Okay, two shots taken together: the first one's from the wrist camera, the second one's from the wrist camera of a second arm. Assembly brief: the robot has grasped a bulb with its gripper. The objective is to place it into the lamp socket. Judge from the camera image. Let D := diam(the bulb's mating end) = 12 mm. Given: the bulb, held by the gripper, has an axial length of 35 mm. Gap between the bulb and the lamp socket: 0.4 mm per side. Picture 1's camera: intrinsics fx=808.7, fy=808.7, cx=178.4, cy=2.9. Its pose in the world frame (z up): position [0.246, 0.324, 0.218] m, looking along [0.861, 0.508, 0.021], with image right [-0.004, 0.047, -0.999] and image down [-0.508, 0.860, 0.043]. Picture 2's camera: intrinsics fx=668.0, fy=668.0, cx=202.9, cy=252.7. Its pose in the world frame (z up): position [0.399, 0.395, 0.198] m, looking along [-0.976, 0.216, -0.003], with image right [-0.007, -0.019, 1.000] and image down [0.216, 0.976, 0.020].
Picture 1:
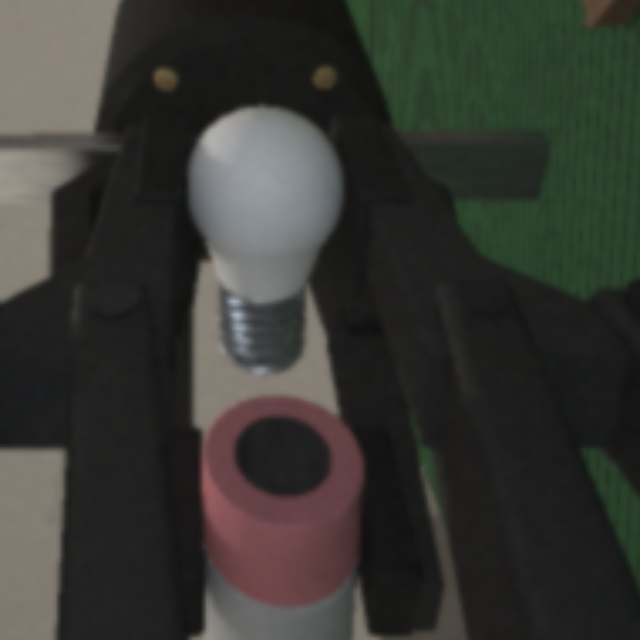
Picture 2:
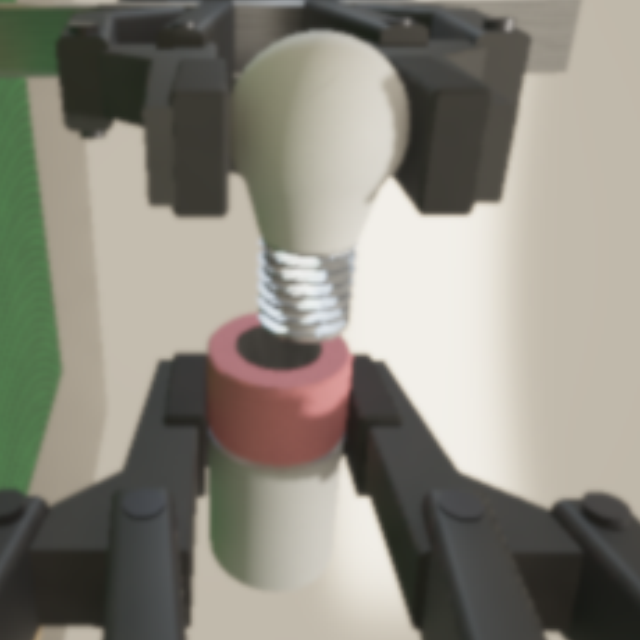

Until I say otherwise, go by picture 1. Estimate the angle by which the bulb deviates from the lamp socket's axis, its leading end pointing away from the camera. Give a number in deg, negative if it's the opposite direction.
0

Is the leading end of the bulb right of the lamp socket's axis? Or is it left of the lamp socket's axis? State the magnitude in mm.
Left, 3.1 mm

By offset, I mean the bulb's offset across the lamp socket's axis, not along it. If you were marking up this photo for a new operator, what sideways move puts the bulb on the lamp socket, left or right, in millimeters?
Right, 3.1 mm

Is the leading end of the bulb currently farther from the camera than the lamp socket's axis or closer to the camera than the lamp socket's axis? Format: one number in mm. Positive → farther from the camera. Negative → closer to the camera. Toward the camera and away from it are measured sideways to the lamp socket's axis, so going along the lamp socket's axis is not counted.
8.4

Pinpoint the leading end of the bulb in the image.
(261, 345)

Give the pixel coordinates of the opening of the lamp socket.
(282, 454)

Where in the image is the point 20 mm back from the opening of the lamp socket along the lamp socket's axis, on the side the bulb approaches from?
(286, 327)

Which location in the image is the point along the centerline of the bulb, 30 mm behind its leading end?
(264, 149)

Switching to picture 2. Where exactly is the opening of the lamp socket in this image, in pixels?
(278, 345)

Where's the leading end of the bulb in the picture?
(304, 318)

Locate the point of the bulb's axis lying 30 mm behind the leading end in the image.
(318, 79)

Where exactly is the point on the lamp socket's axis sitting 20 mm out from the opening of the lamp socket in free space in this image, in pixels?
(283, 218)

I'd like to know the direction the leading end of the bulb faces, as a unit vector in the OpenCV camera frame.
[0.01, 0.90, 0.43]

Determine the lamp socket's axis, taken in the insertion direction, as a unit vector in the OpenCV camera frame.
[0.01, 0.90, 0.43]

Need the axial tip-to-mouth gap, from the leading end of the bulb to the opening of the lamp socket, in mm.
9.7 mm

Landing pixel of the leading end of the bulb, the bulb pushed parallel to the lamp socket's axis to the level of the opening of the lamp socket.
(300, 381)

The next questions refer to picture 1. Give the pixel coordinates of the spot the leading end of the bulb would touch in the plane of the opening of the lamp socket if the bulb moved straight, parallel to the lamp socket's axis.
(260, 402)

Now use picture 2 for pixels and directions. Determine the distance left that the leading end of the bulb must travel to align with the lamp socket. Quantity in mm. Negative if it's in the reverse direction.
3.2

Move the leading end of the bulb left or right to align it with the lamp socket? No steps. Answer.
Left
